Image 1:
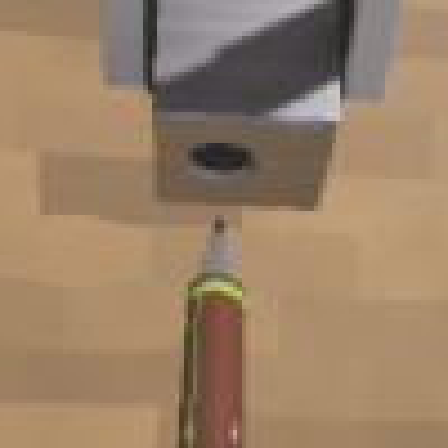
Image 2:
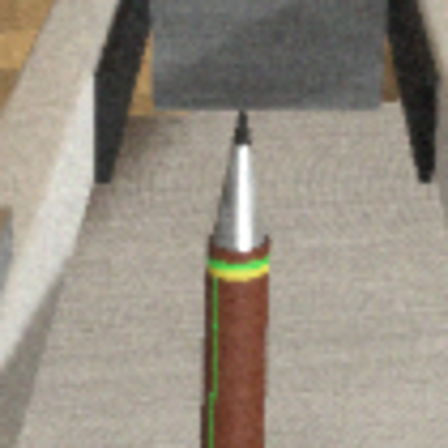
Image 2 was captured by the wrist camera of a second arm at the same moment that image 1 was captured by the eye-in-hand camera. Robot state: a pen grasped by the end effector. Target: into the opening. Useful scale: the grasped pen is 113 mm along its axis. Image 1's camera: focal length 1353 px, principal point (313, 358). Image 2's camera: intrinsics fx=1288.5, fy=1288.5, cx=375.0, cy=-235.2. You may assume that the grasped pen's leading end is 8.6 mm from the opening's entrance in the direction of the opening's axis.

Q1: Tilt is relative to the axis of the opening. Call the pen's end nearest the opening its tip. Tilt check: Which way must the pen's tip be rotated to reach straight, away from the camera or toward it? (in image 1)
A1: The tip must be rotated 25° toward the camera.
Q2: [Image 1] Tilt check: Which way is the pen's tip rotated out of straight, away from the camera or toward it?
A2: The tip is rotated 25° away from the camera.
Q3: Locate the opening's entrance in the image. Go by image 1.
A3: (221, 162)
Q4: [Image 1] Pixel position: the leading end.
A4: (219, 219)
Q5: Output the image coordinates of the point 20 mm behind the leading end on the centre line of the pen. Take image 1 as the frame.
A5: (215, 322)
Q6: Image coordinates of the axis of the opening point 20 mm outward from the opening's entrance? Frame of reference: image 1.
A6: (216, 298)
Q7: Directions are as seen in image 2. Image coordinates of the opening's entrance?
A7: (243, 50)
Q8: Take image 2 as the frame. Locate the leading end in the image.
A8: (242, 111)
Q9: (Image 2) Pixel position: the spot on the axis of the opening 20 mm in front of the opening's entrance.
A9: (241, 187)
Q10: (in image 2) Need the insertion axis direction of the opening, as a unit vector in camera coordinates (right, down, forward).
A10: [0.05, -0.91, -0.41]
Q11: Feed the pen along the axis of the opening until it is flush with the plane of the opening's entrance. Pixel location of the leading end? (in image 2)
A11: (243, 50)
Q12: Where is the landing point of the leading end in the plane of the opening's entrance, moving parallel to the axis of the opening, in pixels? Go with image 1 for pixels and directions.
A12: (221, 162)
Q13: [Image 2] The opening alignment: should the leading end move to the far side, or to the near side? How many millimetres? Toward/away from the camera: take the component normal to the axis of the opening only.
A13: far side, 0.1 mm
